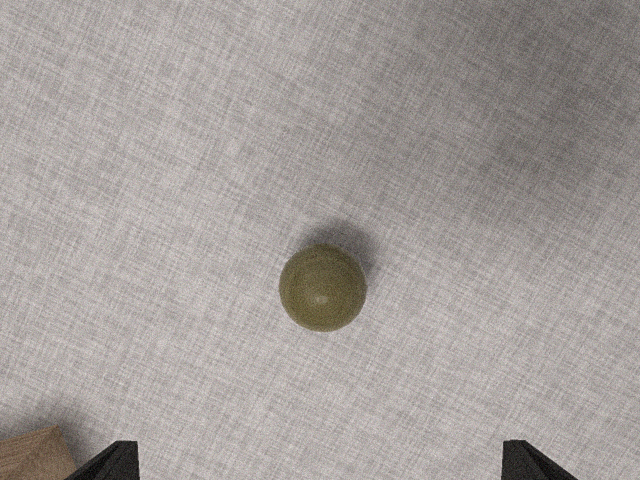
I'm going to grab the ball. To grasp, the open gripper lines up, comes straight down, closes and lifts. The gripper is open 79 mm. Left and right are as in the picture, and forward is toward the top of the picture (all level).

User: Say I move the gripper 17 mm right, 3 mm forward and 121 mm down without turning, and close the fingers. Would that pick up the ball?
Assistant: Yes.

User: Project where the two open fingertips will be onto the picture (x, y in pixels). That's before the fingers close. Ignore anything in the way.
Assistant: (269, 307) and (447, 307)

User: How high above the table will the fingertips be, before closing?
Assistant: 20 mm

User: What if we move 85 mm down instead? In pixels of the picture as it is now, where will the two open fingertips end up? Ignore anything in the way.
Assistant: (215, 341) and (424, 341)

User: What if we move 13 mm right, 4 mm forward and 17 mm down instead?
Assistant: (215, 422) and (530, 421)

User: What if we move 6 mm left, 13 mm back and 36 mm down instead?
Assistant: (164, 445) and (436, 445)

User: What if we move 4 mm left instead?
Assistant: (122, 477) and (482, 477)

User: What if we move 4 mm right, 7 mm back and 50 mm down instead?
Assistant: (207, 402) and (458, 402)

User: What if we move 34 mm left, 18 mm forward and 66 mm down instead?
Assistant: (101, 309) and (335, 309)
